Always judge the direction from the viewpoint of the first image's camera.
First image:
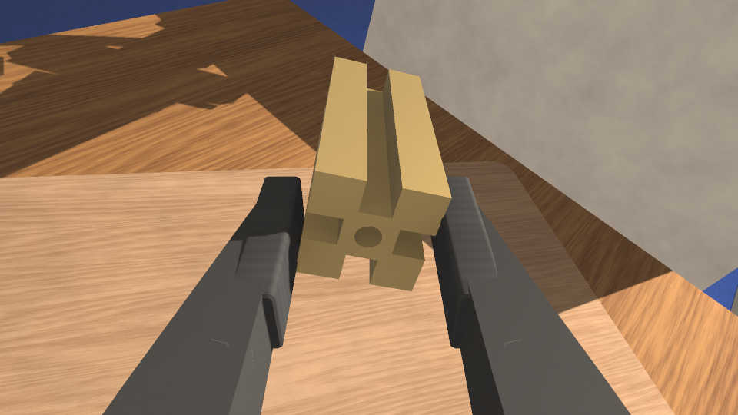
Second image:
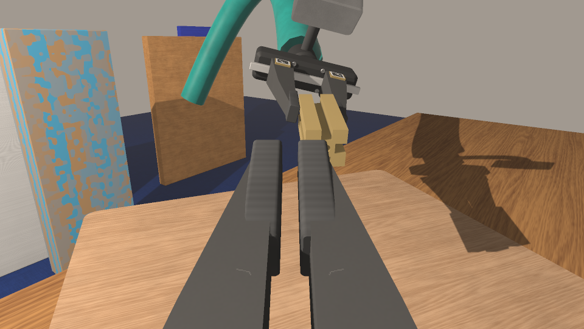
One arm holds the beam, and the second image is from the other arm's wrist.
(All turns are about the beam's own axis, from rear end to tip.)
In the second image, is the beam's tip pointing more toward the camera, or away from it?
Toward

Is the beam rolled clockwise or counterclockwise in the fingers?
Clockwise

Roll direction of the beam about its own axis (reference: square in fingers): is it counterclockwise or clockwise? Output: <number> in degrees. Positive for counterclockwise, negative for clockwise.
-13
